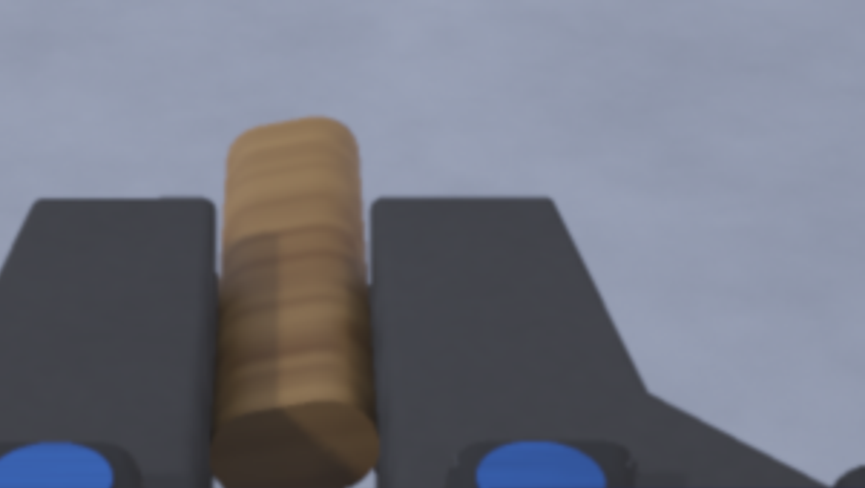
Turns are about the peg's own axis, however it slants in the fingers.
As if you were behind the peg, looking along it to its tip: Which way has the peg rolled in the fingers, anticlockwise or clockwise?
Anticlockwise

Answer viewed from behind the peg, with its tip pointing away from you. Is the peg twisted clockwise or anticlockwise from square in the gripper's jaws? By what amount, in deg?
Anticlockwise, 11 degrees

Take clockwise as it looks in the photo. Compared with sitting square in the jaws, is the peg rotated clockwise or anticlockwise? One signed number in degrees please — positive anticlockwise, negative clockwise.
11
